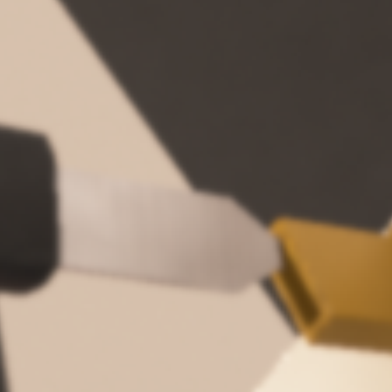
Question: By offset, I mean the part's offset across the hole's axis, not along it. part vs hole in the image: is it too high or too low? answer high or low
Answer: high
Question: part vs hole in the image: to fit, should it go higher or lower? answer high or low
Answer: low
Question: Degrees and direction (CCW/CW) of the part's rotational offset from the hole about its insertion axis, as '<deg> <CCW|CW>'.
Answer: 26 CW
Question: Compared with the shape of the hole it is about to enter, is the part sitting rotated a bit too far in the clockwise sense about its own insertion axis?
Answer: Yes
